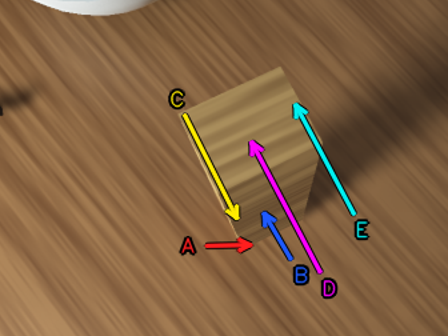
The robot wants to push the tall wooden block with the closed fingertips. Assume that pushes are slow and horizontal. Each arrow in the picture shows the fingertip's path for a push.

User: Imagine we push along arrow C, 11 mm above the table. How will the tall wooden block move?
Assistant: It slides, and turns counterclockwise by about 40° (seen from above).
